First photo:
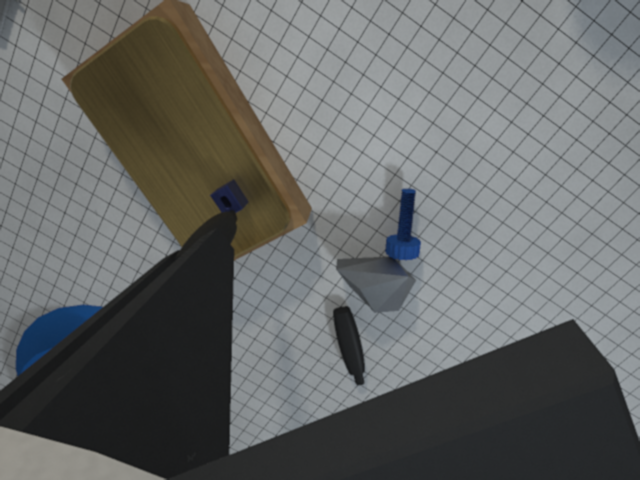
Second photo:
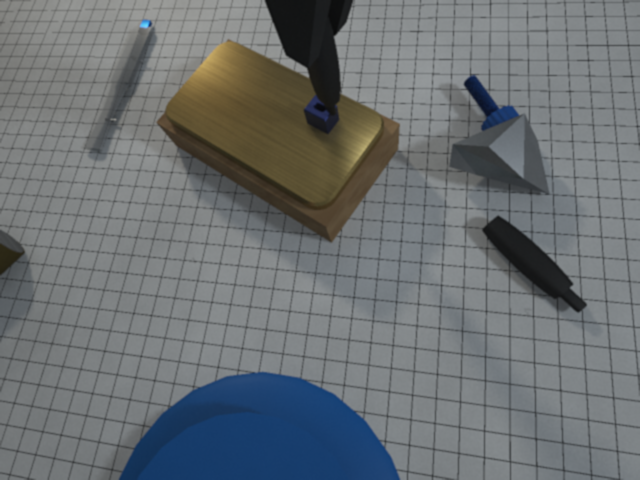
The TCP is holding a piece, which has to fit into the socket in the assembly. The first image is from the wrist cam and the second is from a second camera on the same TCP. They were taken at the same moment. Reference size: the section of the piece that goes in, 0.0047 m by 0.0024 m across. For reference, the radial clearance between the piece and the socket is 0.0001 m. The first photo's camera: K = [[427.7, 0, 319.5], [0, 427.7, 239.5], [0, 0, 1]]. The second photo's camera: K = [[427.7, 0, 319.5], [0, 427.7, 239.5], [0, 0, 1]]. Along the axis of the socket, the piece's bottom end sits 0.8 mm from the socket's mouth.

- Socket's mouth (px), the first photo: (225, 202)
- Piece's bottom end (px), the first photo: (233, 215)
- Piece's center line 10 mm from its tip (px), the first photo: (225, 225)
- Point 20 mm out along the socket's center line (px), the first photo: (206, 221)
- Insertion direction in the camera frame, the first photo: [0.10, -0.38, 0.92]
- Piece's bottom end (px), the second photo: (331, 111)
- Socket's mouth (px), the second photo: (320, 107)
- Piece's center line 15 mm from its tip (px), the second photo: (326, 84)
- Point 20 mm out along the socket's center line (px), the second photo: (311, 69)
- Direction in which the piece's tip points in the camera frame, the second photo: [0.14, 0.33, 0.93]
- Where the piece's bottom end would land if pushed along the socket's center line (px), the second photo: (331, 113)
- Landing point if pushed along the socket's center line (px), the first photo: (234, 214)
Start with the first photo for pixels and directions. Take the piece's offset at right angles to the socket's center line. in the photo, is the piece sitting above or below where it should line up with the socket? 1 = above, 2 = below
2
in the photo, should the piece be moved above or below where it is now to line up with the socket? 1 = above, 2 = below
1
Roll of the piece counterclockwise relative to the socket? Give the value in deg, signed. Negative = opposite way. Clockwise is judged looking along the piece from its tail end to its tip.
-16
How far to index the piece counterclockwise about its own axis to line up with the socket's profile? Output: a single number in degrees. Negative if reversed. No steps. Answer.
16
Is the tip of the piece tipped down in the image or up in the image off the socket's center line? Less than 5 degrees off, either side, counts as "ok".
ok
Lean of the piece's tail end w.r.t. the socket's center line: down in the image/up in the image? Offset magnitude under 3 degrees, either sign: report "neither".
neither
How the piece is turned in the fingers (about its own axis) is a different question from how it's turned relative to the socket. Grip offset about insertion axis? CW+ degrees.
+16°
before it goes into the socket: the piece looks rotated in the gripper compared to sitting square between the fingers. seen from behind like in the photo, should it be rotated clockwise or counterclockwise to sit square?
counterclockwise
